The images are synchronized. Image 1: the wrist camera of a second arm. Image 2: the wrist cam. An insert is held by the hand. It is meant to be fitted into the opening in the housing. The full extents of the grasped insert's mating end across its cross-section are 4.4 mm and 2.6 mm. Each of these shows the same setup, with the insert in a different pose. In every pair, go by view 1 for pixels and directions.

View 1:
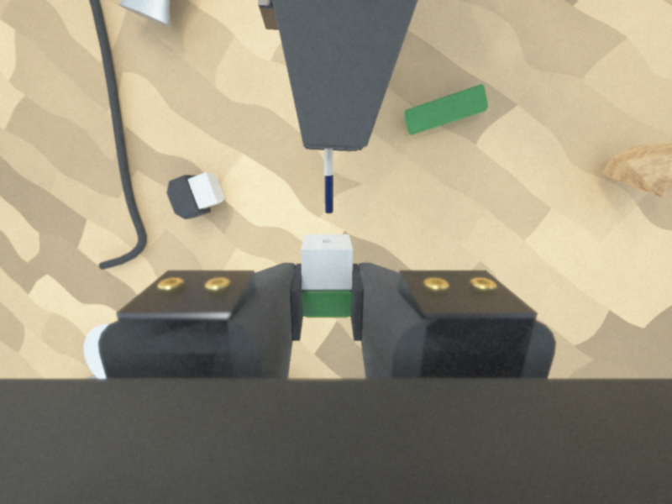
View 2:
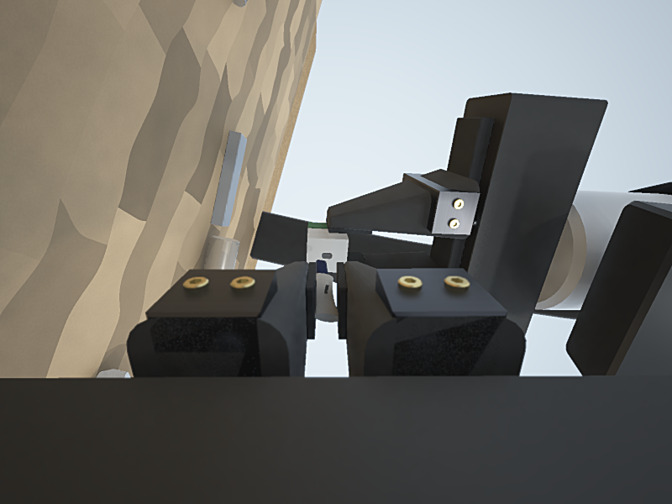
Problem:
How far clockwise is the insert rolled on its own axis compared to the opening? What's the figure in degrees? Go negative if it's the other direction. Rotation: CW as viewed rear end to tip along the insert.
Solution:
8
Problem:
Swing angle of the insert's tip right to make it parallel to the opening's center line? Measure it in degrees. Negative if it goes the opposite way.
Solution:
-1
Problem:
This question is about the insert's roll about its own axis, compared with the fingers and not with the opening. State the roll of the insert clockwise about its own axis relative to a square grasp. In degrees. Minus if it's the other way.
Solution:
11

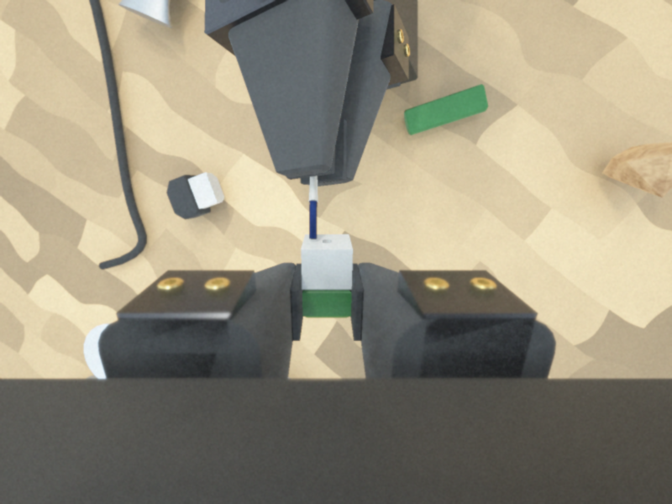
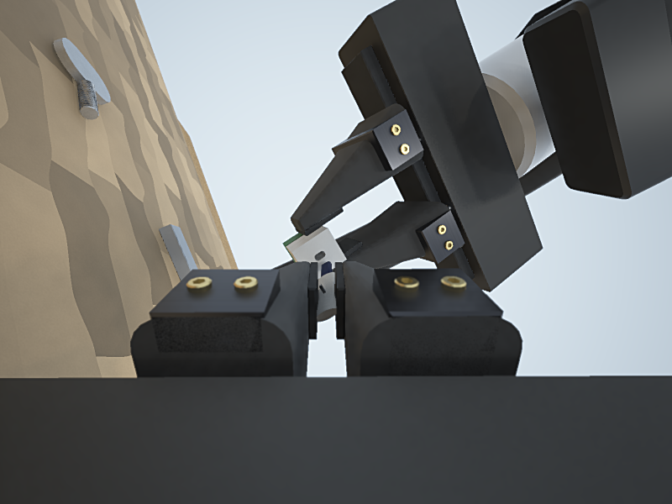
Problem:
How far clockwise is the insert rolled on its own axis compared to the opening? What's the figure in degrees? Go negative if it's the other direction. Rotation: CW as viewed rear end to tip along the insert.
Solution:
-1
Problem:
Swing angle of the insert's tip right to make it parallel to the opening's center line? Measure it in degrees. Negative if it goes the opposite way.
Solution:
1
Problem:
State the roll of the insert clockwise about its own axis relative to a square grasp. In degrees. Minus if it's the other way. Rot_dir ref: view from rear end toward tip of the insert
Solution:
-30

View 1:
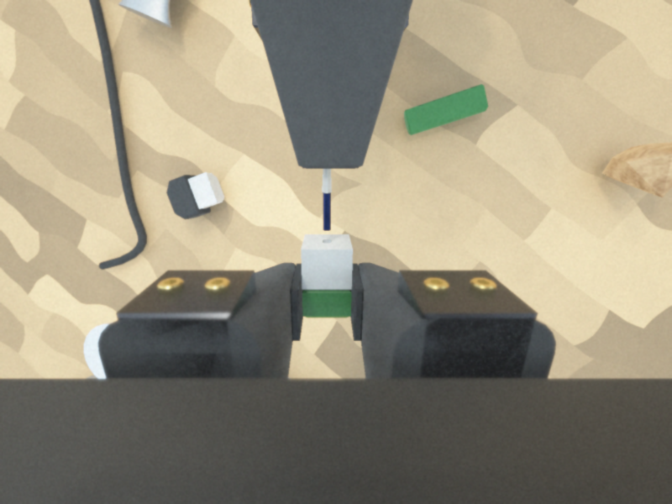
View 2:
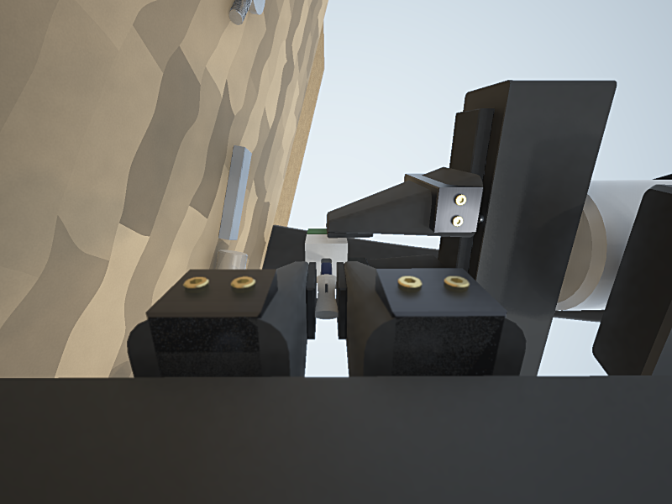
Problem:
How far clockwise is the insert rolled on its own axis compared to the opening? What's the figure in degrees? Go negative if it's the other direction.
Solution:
0
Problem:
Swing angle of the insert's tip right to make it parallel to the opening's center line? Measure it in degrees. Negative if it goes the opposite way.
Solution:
0
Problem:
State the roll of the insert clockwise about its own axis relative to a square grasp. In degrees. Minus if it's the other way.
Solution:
0

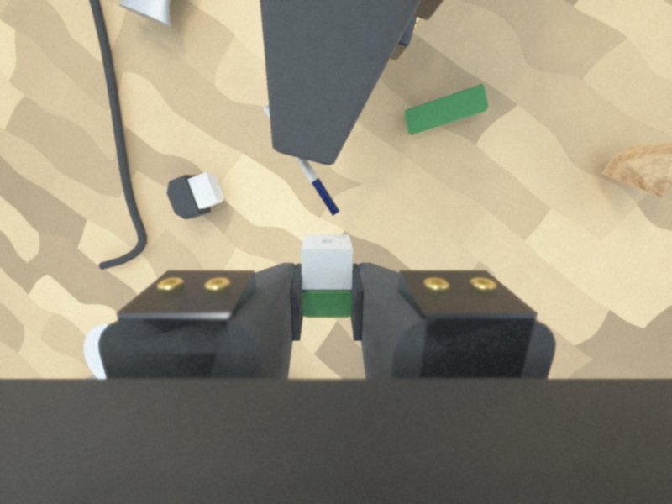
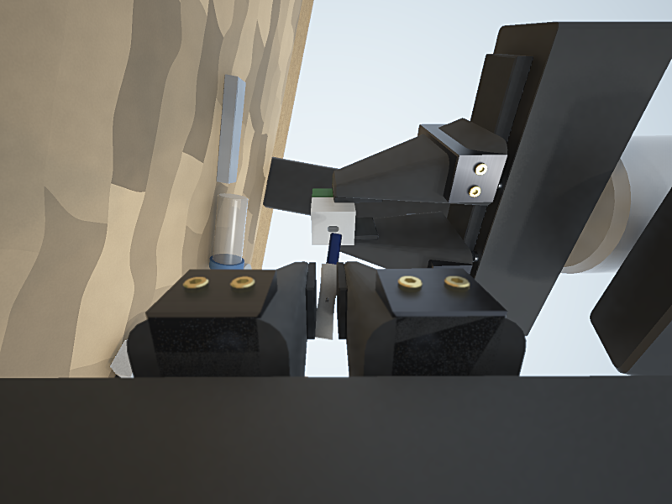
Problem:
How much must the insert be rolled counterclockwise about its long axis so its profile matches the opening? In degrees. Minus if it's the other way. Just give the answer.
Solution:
7
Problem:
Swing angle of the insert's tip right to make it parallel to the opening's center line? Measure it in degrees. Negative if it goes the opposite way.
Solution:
-33
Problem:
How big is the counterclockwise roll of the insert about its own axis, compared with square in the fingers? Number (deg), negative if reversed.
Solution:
-5
